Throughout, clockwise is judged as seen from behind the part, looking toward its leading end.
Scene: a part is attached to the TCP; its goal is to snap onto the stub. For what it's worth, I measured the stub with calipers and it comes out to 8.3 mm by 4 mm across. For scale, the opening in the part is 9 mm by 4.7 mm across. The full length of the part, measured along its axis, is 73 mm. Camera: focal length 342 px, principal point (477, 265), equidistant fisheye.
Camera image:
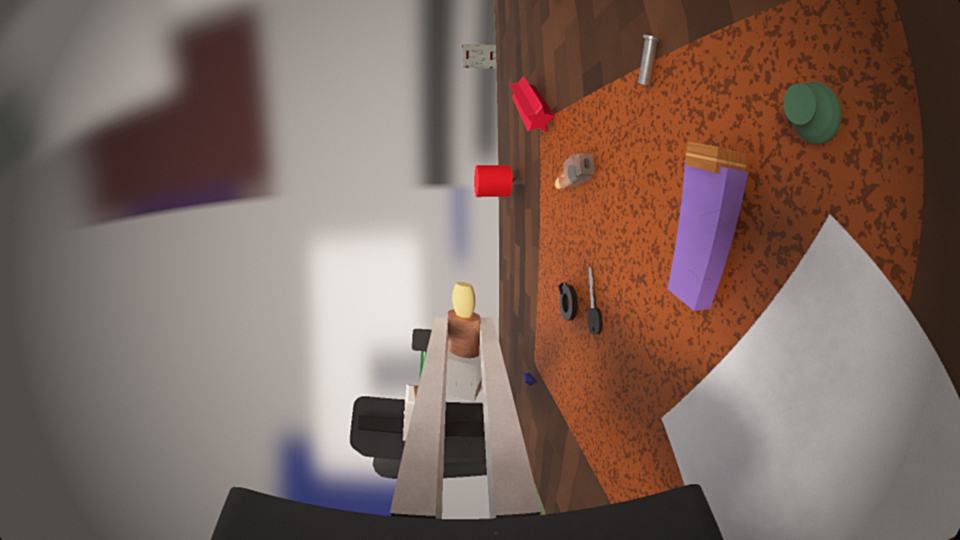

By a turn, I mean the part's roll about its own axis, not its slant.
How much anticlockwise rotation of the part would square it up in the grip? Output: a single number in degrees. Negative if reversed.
20
